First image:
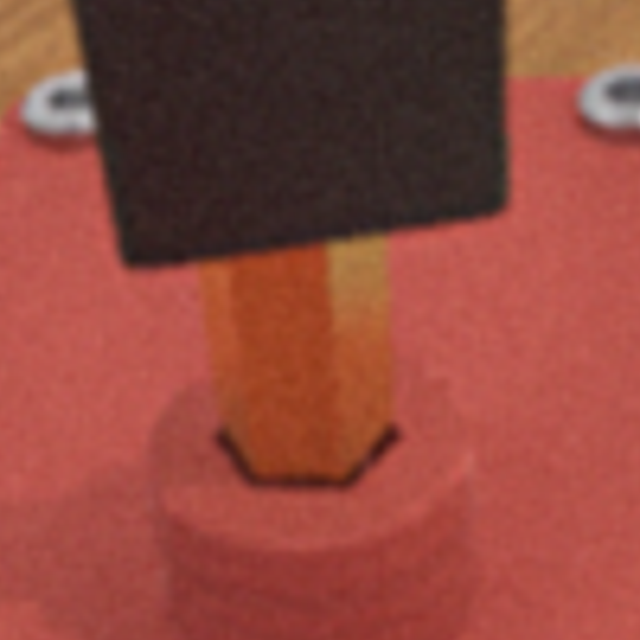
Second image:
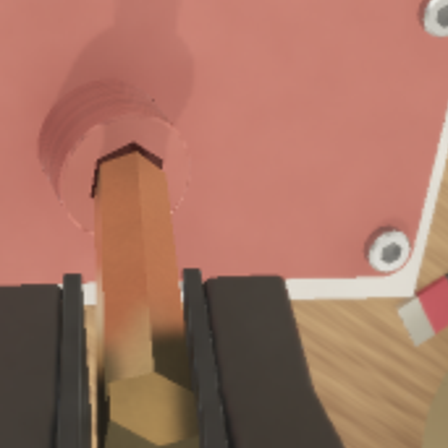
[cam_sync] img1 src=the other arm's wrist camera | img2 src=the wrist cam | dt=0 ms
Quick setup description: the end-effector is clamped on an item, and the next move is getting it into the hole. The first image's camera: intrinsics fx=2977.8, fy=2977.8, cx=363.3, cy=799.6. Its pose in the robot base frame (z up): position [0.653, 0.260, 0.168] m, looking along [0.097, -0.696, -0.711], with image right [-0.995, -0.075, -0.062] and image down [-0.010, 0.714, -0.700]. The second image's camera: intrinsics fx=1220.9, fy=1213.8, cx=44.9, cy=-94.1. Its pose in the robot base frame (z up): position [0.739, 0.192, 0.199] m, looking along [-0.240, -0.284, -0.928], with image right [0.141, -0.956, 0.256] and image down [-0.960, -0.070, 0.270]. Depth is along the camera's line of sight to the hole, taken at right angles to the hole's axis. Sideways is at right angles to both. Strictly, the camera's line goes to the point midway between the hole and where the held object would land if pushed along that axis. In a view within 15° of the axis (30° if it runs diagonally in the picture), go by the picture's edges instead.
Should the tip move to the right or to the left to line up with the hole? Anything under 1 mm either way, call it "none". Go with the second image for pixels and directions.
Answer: none
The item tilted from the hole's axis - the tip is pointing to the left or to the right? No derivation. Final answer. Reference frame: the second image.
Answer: right
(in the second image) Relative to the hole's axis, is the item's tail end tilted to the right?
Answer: no
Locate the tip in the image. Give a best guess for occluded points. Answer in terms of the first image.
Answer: [306, 418]
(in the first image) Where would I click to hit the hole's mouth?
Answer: [307, 436]
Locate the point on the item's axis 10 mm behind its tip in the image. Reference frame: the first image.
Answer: [295, 301]
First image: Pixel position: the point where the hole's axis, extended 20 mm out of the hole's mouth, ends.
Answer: [276, 106]
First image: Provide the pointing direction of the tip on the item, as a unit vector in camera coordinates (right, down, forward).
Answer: [0.04, 0.47, 0.88]
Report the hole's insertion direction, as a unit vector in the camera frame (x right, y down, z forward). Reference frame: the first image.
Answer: [0.06, 0.70, 0.71]
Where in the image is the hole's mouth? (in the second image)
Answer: [127, 178]
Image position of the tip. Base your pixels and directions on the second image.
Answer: [130, 183]
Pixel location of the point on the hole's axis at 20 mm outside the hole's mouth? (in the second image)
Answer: [185, 265]
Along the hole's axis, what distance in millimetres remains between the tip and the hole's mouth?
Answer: 1.2 mm
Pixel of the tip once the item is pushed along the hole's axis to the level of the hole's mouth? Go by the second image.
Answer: [127, 178]
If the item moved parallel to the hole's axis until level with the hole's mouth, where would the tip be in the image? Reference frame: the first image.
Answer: [307, 436]
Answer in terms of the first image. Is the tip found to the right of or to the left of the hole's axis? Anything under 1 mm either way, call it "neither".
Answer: neither
